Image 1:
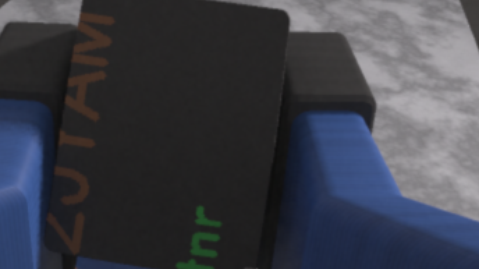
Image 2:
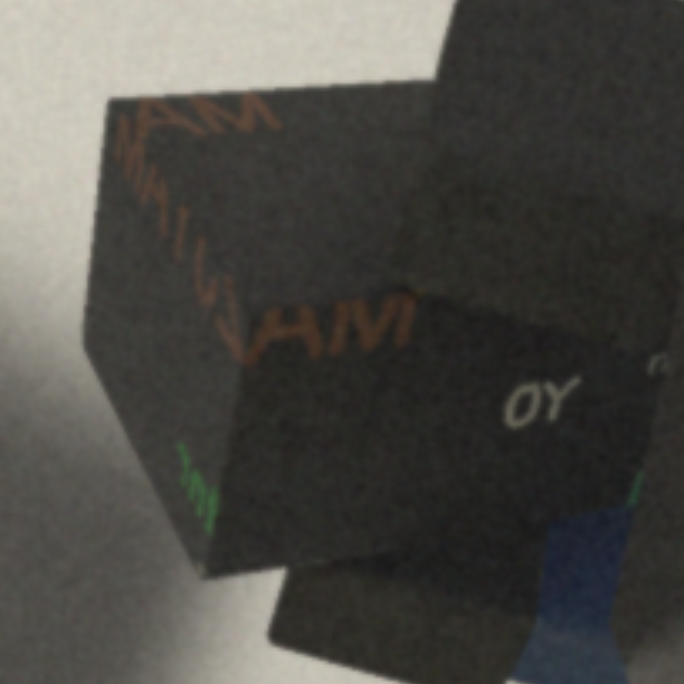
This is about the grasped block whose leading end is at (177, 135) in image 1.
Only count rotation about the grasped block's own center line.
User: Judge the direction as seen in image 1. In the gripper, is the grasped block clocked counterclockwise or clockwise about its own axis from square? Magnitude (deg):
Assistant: 6° clockwise
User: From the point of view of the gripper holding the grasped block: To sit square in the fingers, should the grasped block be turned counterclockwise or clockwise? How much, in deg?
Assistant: 6° counterclockwise
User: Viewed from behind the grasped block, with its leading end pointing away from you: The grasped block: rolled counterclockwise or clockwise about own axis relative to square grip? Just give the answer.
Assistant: clockwise
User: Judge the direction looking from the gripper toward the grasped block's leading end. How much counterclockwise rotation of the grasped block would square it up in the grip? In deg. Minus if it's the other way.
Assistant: 6
